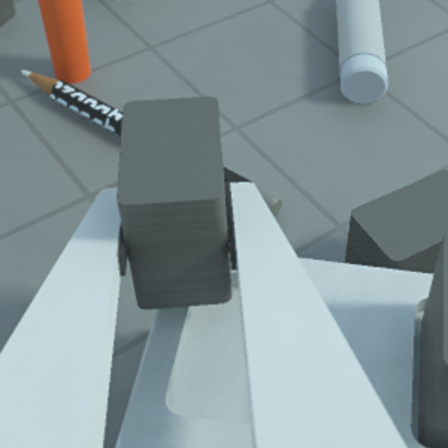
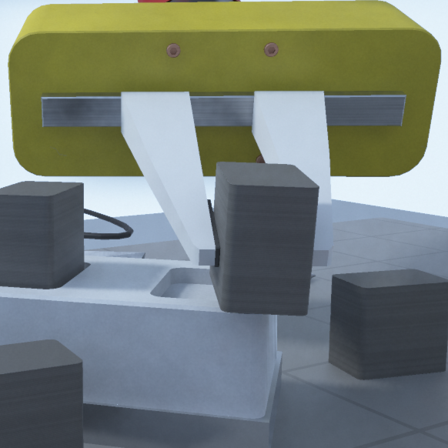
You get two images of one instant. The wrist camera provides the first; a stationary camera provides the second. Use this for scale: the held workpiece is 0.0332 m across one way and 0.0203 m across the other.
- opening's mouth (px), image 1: [237, 342]
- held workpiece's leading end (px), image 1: [184, 251]
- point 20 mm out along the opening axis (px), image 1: [237, 283]
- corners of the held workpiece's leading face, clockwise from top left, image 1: [140, 204], [225, 198], [232, 303], [136, 311]
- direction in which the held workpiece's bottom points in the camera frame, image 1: [0.00, 0.73, 0.68]
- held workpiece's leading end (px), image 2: [255, 292]
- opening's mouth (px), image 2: [203, 283]
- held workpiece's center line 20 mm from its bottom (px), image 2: [261, 214]
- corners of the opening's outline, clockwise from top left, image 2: [172, 266], [253, 271], [240, 302], [147, 296]
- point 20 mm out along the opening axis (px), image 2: [204, 212]
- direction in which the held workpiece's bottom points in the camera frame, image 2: [-0.03, 0.97, 0.22]
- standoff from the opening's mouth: 3.3 mm
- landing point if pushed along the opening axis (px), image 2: [254, 305]
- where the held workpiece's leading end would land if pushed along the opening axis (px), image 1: [184, 260]
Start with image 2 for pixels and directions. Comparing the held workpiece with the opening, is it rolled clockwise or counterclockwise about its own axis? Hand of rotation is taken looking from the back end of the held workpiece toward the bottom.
counterclockwise
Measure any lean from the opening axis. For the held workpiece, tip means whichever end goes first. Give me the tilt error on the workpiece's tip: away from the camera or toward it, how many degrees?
Away from the camera, 4°
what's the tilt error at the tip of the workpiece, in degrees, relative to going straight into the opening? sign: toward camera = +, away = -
-4°
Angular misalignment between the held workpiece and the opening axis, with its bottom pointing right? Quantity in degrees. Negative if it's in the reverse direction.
-3
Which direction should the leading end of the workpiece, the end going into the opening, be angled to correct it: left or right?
right
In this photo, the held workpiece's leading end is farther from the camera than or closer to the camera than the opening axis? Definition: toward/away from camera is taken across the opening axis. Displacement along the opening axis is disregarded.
closer
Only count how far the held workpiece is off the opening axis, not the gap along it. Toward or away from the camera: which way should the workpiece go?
Away from the camera
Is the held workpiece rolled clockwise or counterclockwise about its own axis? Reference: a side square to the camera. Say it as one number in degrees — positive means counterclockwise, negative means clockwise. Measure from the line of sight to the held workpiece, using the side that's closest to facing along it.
9
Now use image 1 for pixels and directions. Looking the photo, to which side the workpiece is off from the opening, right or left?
Left
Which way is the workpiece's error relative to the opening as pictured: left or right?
Left
